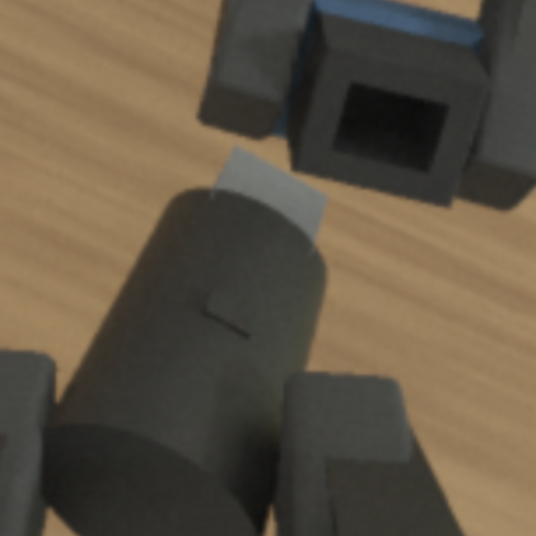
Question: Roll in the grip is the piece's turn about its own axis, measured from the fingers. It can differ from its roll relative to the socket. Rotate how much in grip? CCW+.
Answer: +24°
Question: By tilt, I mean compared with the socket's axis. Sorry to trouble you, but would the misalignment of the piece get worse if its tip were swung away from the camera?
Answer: Yes
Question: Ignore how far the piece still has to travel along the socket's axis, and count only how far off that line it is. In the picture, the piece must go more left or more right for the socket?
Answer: More right
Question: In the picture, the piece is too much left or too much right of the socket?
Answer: Too much left
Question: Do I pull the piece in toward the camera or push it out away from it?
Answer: Pull it in toward the camera, 1 mm.
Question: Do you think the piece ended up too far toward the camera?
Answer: No
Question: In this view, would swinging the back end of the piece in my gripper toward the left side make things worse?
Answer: Yes
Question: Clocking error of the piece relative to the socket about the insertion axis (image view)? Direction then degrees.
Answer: CW 14 deg
